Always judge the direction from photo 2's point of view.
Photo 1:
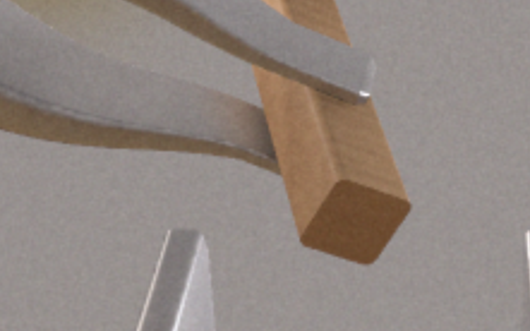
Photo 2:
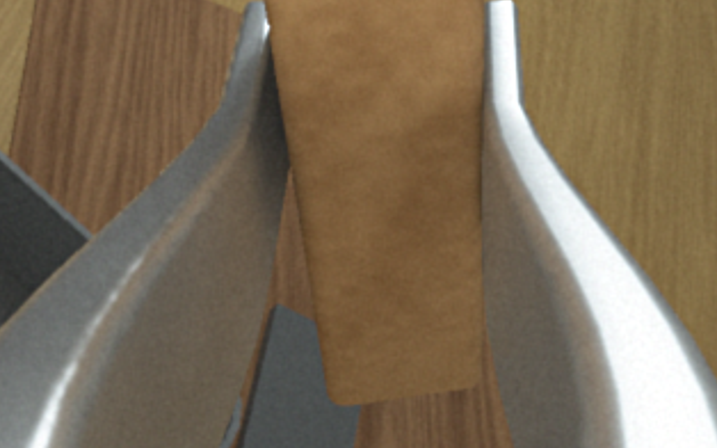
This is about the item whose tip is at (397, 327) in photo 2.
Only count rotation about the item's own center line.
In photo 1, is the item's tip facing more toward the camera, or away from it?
Toward

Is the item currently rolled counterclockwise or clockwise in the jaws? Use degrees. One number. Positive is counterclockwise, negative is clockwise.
9
